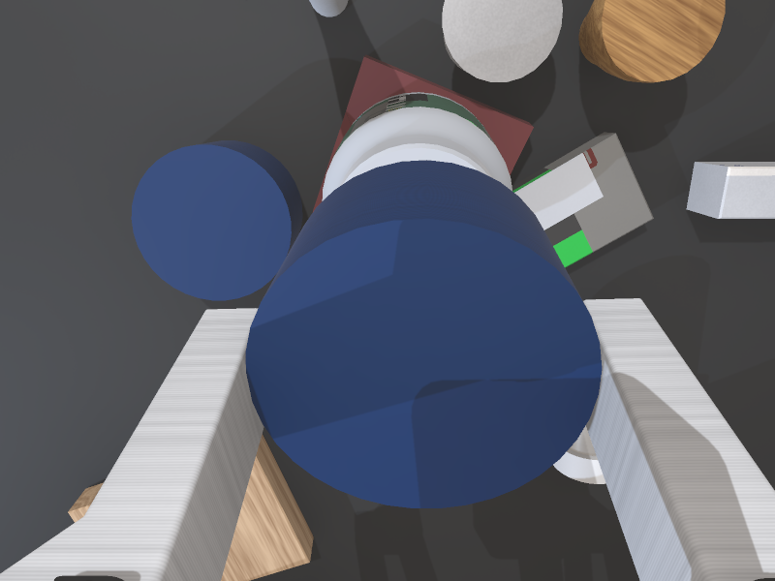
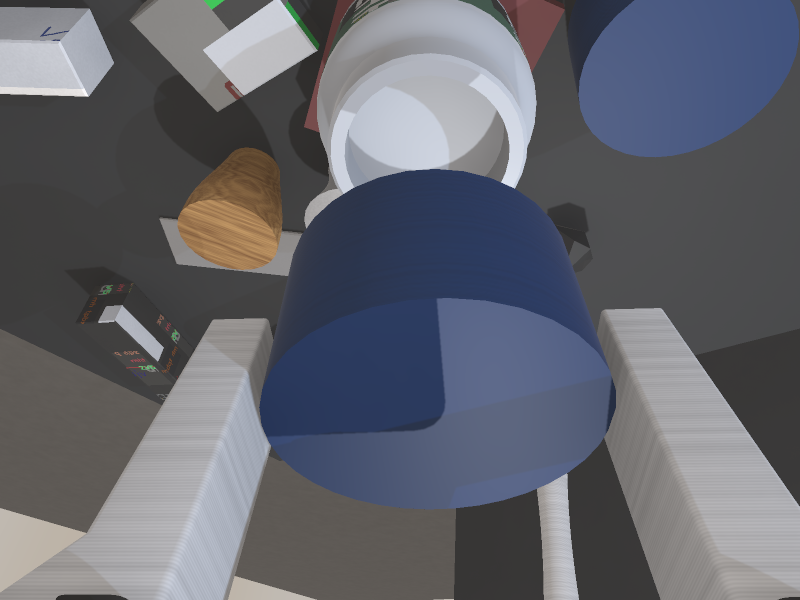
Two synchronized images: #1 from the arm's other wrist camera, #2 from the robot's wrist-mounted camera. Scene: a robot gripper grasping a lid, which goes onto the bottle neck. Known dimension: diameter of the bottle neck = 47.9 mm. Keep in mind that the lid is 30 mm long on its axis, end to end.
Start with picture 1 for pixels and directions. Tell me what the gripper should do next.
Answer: Move the lid 4.7 mm to the far side. Then push it straight on.
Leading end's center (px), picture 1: [420, 291]
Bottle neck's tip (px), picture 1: [417, 233]
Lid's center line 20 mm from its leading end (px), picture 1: [420, 347]
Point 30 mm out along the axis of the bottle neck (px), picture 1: [419, 283]
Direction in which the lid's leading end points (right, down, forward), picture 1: [0.06, -0.46, 0.88]
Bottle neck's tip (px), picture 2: [426, 158]
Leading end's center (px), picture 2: [428, 290]
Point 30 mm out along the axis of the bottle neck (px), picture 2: [428, 231]
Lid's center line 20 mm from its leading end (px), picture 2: [433, 373]
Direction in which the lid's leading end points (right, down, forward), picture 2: [0.00, -0.68, 0.73]
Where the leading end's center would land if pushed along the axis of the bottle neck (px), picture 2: [426, 175]
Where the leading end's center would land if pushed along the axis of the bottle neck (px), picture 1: [418, 217]
